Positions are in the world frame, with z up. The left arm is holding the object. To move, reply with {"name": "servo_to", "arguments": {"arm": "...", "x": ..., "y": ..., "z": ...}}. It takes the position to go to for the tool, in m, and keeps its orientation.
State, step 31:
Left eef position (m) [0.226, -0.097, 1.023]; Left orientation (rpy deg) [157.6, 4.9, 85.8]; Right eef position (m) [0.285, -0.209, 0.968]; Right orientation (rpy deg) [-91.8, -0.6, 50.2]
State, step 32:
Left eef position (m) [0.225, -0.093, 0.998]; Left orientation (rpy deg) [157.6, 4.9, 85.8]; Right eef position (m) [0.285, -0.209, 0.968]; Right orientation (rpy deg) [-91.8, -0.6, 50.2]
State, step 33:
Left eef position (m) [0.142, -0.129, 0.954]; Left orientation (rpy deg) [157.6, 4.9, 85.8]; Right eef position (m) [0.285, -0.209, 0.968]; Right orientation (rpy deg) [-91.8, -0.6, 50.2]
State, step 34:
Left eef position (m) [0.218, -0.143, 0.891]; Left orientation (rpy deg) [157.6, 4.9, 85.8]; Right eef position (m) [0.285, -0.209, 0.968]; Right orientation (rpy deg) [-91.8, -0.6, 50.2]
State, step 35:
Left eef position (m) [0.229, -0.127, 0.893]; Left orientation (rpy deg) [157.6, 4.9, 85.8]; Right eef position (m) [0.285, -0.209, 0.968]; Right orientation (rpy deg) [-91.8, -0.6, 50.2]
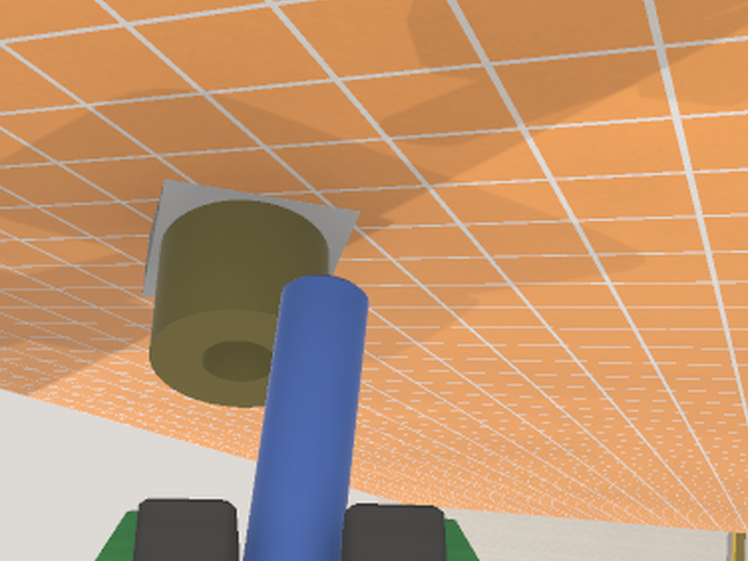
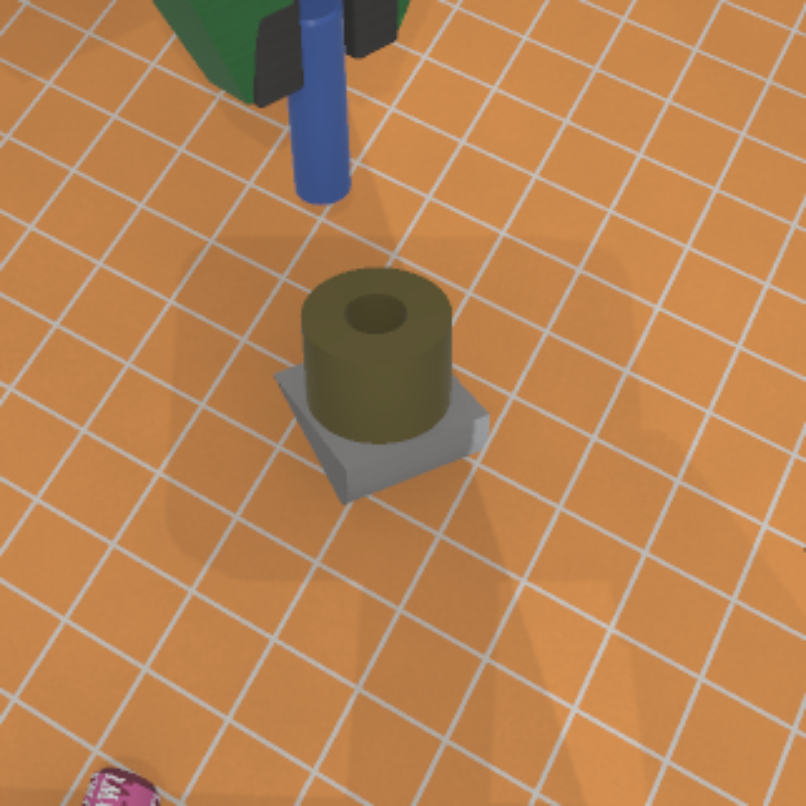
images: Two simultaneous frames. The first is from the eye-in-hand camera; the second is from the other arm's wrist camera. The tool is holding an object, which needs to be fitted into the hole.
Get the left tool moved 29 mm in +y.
{"name": "servo_to", "arguments": {"arm": "left", "x": 0.229, "y": -0.098, "z": 0.893}}
